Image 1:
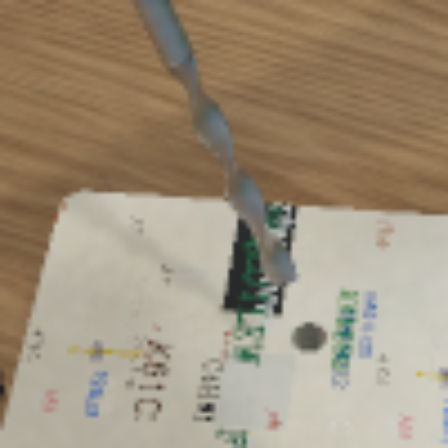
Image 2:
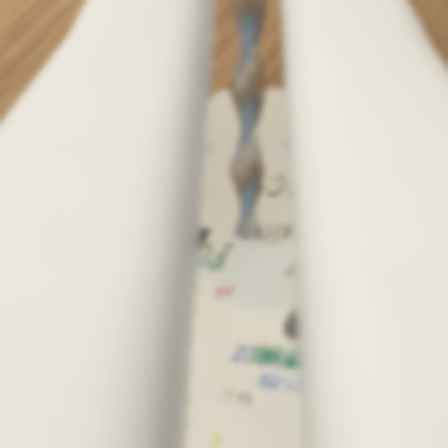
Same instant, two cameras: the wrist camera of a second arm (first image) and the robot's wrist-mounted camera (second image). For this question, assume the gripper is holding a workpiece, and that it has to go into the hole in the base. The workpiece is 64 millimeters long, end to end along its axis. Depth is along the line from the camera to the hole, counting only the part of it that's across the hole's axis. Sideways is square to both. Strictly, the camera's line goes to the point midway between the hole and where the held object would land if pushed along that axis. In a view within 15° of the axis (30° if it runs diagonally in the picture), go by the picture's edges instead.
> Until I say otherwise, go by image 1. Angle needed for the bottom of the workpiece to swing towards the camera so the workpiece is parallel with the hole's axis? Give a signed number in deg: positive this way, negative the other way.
-25

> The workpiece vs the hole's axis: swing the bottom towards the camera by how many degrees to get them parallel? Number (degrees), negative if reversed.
-25

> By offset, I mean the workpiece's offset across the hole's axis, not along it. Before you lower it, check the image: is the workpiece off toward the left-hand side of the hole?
Yes

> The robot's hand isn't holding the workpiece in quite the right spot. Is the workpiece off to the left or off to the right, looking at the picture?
It's off to the left.

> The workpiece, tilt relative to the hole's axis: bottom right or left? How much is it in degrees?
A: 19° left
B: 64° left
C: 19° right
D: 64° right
C

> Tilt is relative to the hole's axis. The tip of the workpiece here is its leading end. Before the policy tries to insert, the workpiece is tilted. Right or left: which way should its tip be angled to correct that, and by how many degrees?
Left, 19 degrees

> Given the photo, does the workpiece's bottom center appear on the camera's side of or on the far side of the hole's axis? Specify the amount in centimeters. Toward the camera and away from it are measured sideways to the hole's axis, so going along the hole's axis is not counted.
camera's side, 0.08 cm

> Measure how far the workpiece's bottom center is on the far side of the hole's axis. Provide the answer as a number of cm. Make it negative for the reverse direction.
-0.08

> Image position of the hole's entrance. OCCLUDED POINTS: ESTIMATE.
(309, 337)

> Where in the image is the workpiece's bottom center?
(284, 281)

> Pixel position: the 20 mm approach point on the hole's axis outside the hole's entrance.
(304, 252)

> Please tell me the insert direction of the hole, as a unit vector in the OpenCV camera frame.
[-0.01, 0.58, 0.81]

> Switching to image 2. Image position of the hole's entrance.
(300, 322)

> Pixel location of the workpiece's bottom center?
(246, 229)

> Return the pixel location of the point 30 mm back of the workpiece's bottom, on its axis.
(248, 15)

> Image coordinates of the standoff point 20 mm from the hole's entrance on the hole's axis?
(225, 221)

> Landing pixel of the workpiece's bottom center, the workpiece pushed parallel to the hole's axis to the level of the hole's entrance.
(300, 303)

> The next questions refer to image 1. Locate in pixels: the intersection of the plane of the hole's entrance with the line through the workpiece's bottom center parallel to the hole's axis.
(289, 343)

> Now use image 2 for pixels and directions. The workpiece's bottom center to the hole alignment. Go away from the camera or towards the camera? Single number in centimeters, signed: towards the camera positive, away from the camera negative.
0.27

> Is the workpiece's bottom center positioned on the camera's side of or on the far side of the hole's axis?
far side
